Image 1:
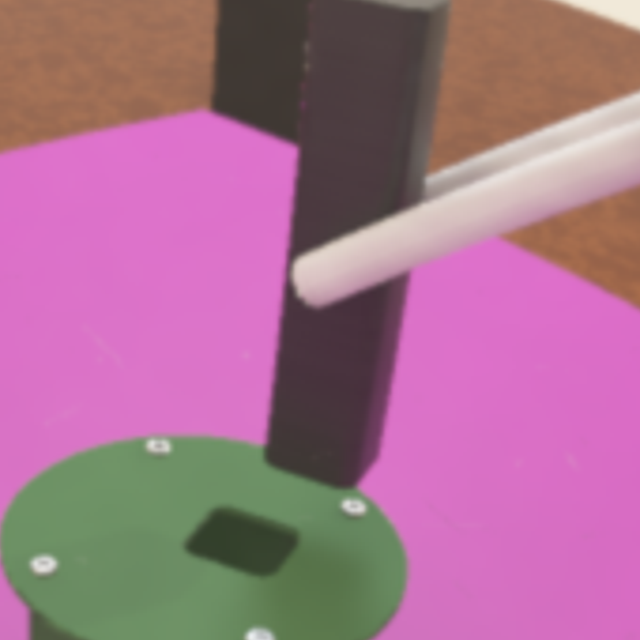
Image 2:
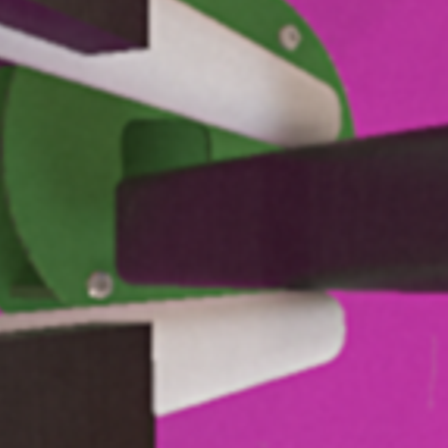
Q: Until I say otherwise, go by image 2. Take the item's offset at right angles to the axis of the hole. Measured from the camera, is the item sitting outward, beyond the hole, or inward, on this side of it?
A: Inward
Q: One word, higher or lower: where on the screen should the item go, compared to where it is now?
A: higher
